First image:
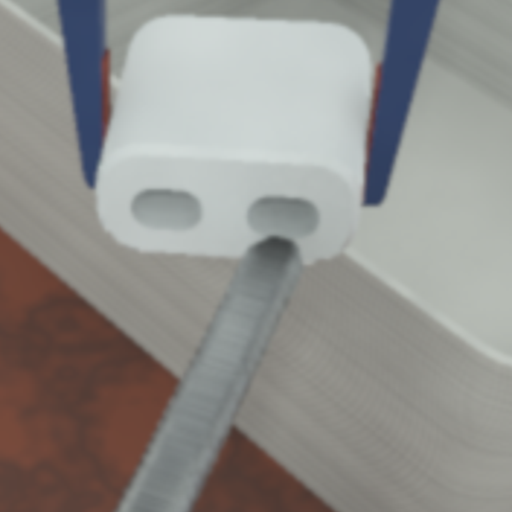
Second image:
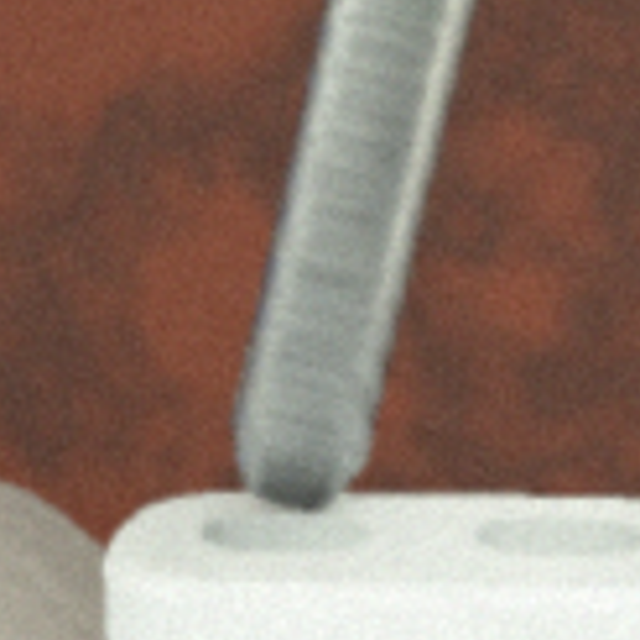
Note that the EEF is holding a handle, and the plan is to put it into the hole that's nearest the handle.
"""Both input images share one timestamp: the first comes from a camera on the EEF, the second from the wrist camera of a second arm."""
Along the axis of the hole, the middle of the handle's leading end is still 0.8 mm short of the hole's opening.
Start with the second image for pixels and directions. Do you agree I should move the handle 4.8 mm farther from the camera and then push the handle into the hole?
No. That move goes the wrong way. Swing the handle's tail end 13.0 degrees left, pivoting on its leading end. Turn it 3.7 degrees counterclockwise, as seen from its tail end. Move the handle 4.8 mm closer to the camera. Then guide it straight in.
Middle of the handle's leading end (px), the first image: (281,246)
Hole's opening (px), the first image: (283,217)
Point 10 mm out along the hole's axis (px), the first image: (278,259)
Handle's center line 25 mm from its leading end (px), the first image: (230,351)
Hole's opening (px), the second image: (285,532)
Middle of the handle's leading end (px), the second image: (285,497)
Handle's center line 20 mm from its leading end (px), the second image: (353,207)
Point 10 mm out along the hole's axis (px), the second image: (283,383)
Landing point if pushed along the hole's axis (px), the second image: (286,509)
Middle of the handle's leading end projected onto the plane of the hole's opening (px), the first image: (282,243)
